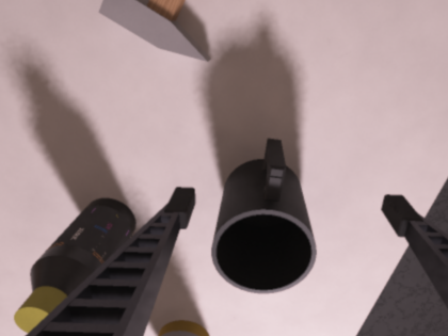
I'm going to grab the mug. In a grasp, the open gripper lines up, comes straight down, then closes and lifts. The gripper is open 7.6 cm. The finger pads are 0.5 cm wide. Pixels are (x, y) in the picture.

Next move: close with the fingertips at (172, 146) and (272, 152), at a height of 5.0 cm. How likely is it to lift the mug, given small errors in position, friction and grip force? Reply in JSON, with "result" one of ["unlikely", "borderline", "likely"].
{"result": "unlikely"}
